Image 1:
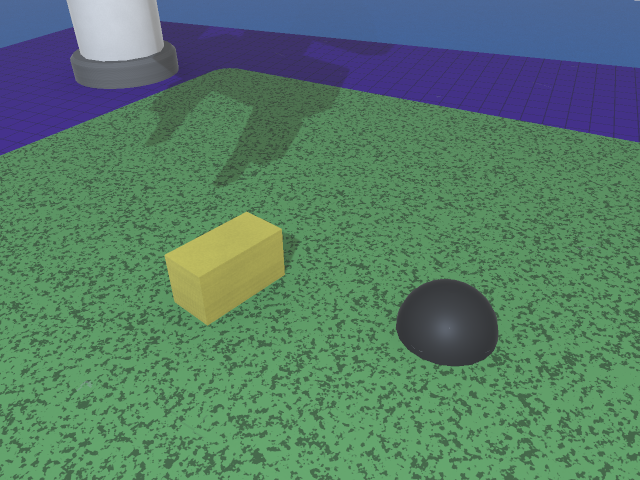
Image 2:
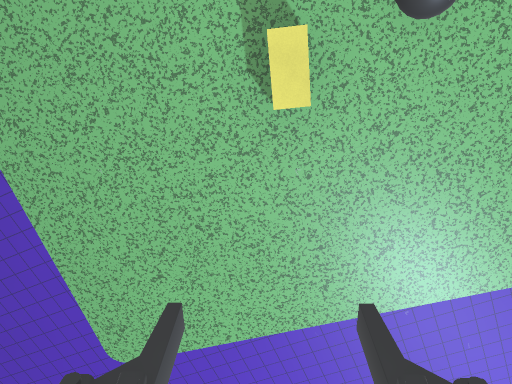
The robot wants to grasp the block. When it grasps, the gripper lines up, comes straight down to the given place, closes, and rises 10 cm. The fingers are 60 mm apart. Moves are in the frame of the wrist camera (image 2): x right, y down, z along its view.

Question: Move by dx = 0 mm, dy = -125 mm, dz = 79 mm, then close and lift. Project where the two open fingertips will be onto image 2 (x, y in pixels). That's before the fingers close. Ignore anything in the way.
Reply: [211, 50] and [316, 47]

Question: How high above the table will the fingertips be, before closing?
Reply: 16 mm

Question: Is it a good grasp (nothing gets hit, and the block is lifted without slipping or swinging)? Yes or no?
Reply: Yes
